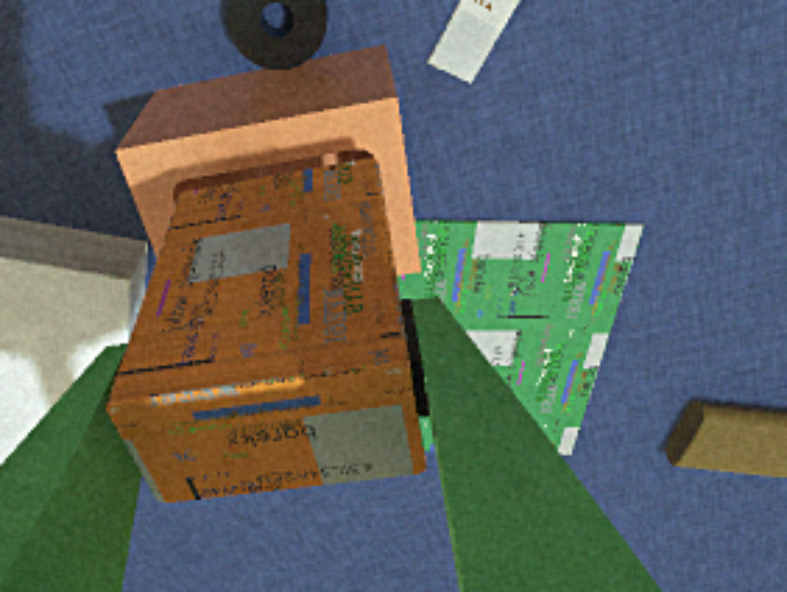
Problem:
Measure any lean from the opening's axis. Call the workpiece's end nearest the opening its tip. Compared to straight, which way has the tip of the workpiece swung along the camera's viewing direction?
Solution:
Toward the camera
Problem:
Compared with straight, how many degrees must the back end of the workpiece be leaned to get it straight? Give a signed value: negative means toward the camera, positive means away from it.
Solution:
-2°
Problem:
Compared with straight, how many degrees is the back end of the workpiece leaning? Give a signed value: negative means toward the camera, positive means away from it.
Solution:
+2°
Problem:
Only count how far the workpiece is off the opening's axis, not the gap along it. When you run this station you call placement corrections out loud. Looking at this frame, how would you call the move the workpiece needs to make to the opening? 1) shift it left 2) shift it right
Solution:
1
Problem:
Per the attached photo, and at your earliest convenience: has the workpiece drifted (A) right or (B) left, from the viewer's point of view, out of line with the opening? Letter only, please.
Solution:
A
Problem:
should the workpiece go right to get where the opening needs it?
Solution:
no
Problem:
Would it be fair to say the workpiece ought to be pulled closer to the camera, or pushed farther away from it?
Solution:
pushed
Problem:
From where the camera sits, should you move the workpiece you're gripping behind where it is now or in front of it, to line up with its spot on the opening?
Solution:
Behind
